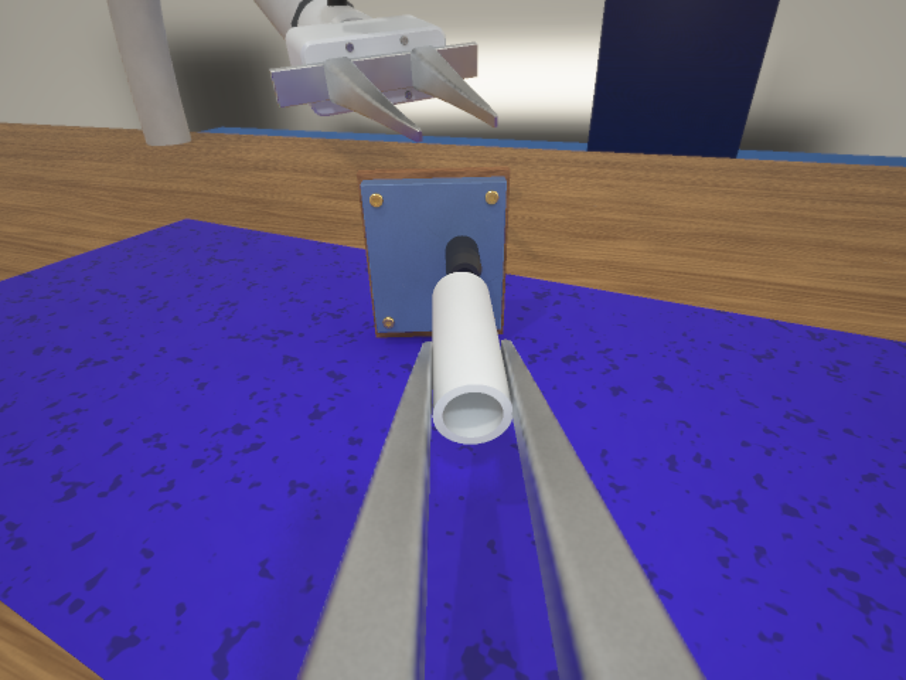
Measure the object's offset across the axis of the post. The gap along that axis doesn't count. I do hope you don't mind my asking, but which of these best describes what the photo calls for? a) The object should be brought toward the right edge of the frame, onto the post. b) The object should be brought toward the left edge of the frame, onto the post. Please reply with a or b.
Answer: a
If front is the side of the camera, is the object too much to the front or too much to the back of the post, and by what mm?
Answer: Too much to the front, 2.1 mm.
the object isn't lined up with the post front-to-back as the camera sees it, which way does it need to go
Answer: back, away from the camera
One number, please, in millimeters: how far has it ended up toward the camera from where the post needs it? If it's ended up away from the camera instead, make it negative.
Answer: +2.1 mm
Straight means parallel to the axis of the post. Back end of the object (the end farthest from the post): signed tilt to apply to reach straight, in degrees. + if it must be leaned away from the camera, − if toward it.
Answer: -2°
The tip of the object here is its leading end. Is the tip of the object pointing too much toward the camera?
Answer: Yes
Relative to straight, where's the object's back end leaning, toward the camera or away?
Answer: It's leaning away from the camera.
